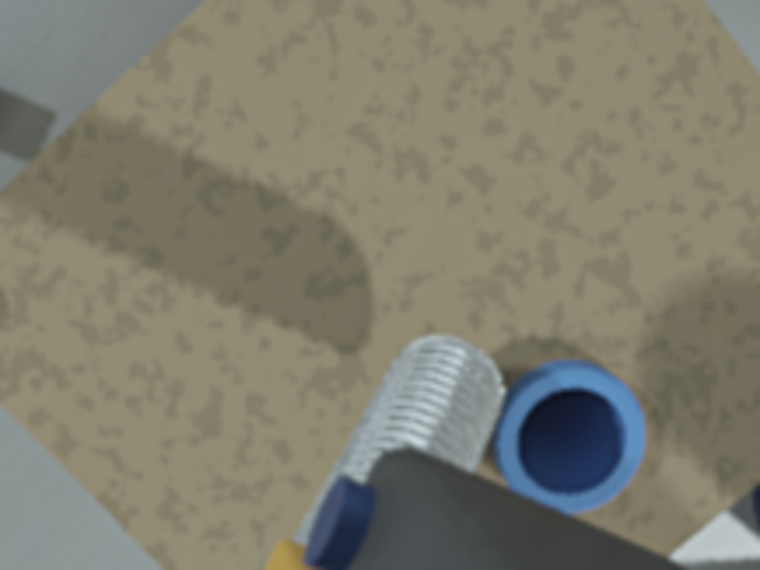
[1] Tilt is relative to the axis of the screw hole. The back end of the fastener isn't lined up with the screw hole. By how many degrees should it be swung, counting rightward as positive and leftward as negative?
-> +21°
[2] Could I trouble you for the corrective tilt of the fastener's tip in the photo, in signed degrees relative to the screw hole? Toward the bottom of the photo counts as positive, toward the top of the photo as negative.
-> +14°
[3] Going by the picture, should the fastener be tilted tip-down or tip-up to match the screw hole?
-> tip-down
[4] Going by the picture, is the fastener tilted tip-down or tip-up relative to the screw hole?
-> tip-up
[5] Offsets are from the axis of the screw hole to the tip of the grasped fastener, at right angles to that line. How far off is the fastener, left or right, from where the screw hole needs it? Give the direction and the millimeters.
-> 15 mm left
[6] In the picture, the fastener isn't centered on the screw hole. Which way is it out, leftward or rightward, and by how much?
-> Leftward, 15 mm
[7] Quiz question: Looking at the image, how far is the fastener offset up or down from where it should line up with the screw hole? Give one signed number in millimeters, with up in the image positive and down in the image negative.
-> +8 mm
